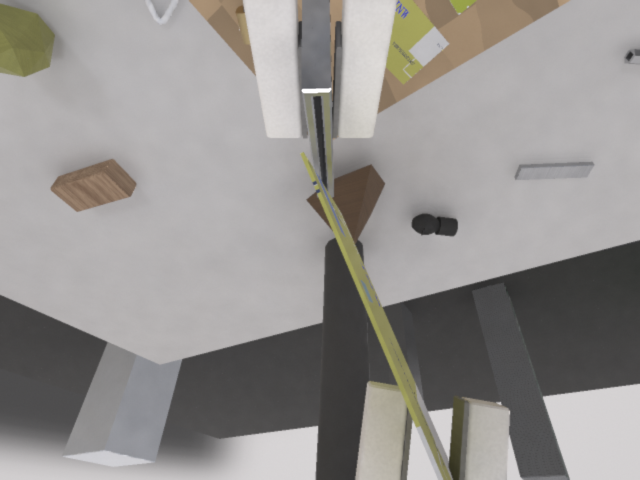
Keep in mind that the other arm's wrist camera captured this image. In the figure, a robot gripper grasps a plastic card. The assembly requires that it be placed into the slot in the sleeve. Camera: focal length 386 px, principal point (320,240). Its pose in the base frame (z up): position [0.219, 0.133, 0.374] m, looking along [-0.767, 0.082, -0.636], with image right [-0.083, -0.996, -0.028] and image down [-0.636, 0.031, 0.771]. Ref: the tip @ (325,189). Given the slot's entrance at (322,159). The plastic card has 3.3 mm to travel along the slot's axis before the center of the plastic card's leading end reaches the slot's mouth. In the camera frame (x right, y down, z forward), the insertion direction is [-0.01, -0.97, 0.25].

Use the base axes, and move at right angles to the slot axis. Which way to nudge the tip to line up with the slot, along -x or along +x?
+x
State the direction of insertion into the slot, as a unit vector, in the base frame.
[0.43, 0.00, -0.90]
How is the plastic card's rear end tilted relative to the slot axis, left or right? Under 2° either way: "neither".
Right
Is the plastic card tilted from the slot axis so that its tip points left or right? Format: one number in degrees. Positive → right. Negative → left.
-21
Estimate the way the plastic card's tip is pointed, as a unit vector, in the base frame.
[0.39, 0.36, -0.85]
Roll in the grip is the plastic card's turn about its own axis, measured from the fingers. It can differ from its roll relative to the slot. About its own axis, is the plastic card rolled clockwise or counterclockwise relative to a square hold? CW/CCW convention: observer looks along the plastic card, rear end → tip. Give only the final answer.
Counterclockwise
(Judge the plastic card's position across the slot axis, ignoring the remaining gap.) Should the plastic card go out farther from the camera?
No
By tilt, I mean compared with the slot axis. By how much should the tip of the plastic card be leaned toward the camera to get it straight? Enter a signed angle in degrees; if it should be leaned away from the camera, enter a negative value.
2°
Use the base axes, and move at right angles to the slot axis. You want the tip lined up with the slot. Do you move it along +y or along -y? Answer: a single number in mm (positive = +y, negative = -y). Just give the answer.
-0.3
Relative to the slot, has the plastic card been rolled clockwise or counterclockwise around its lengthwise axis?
Counterclockwise
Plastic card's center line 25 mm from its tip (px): (357,265)
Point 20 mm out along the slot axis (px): (323,230)
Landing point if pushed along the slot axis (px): (325,179)
